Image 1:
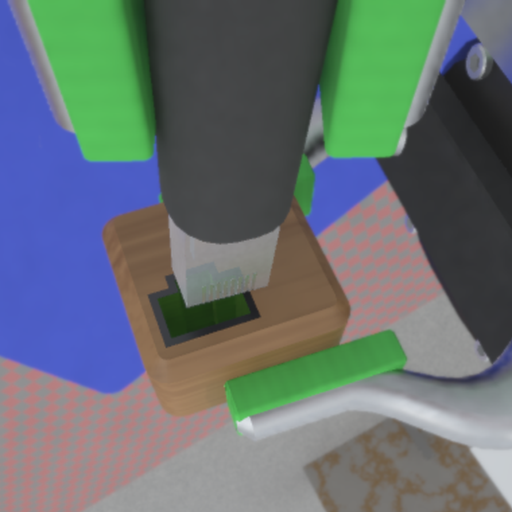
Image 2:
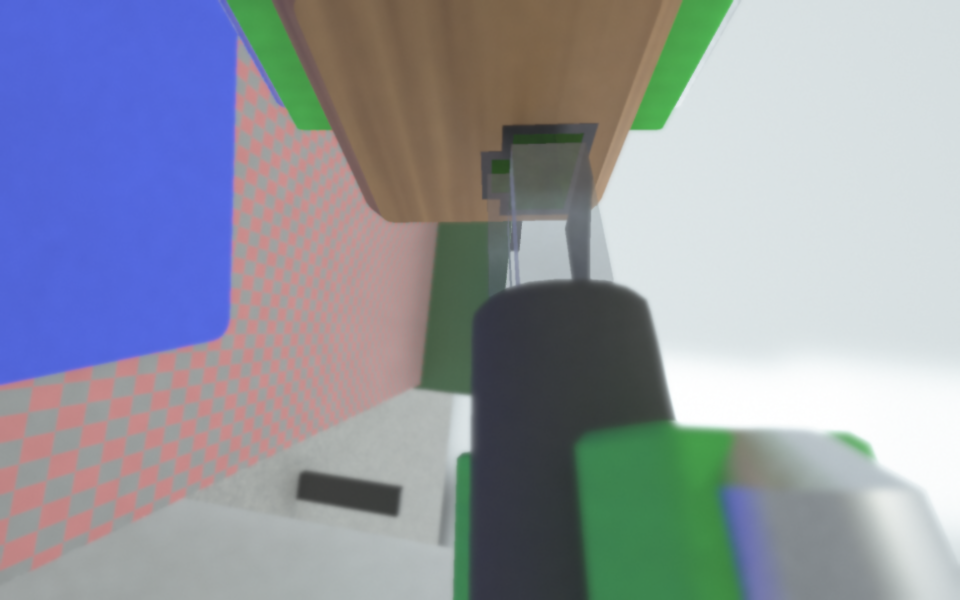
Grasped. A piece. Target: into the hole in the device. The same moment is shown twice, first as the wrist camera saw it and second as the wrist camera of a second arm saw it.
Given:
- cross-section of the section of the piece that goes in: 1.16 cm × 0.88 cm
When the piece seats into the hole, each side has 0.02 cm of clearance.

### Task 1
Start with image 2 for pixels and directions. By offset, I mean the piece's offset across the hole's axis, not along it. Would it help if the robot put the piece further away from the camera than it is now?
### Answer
Yes
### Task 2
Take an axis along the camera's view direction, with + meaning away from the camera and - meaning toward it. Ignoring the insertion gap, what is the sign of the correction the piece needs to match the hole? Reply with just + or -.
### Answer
+
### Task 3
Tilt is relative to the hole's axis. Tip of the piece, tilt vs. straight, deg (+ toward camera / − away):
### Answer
-5.2°
